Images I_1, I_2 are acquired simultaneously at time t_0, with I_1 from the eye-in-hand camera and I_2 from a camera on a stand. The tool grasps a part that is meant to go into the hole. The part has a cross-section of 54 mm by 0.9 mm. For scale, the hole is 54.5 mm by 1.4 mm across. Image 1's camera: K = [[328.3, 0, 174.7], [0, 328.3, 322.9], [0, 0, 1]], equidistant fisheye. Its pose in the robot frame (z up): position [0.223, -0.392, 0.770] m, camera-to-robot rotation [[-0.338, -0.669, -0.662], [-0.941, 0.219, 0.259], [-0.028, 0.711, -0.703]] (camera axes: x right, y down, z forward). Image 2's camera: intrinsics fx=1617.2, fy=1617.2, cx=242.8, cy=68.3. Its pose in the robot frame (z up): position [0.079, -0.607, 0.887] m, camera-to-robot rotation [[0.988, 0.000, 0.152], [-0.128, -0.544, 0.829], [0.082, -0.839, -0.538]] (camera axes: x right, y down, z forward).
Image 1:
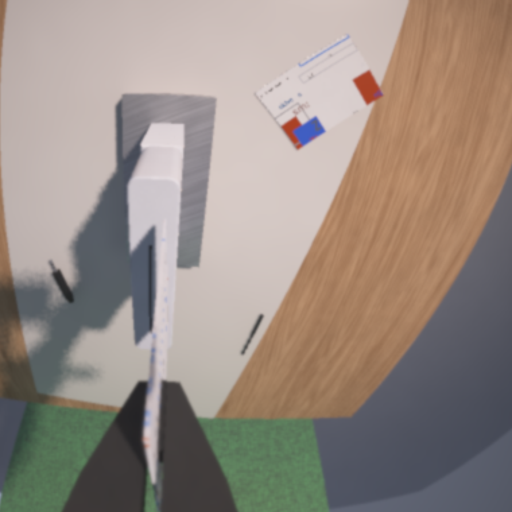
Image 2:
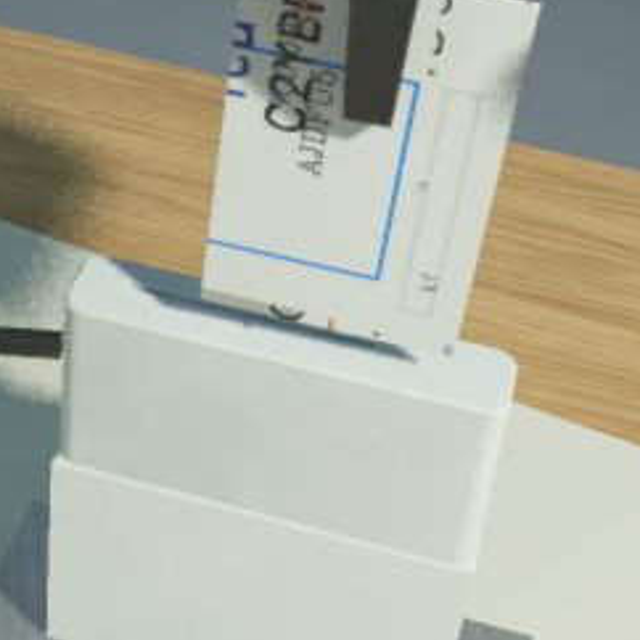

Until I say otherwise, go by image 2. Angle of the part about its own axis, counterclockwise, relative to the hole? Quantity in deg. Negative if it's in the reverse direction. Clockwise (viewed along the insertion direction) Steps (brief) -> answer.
Across its tip, its midline runs from (207, 299) to (446, 355)
Matched to the hole, that would run from (208, 296) to (445, 359)
So it's rolled about 3° counterclockwise
Answer: 3
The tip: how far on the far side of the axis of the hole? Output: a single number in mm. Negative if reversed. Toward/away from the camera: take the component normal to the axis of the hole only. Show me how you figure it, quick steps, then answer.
Image 2: tip at (325, 327), hole at (252, 316)
Image 1: tip at (166, 277), hole at (150, 294)
Let g be the gap along the axis, d the offset away from image 2's camera, and s the offset to the right in image 2
s ≈ 15.8 mm
In image 2 it looks -0.4 mm out along the axis: 0.75 g + 0.66 d - 0.02 s = -0.4
In image 1 it looks 5.7 mm across the axis (right is positive): -0.97 d - 0.25 s = 5.7
Solving: g = 8.6 mm, d = -9.9 mm
Answer: -9.9
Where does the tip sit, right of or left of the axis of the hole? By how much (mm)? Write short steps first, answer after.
Tip at (325, 327), hole at (252, 316)
Gap along the axis ≈ 8.6 mm
Pushed straight in, it lands at (321, 357)
Its miss has a component of 73.4 px right
Scale that way ≈ 4.66 px/mm
Offset = 73.4 / 4.66 = 15.8 mm
Answer: right, 15.8 mm
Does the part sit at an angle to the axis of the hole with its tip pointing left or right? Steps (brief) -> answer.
Tip at (325, 327)
50 mm back along its center line: (361, 135)
If it were straight, that would be at (354, 132)
The difference has a component of 7.7 px right
At about 5.21 px/mm, that's 7.7 / 5.21 = 1.5 mm
Its back end leans asin(1.5 / 50) = 2° that way, so its tip points left
Answer: left
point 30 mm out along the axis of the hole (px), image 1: (144, 342)
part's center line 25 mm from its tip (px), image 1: (163, 318)
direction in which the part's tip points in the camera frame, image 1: [0.02, -0.69, 0.72]
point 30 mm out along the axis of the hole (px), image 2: (264, 207)
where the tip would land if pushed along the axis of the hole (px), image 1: (167, 265)
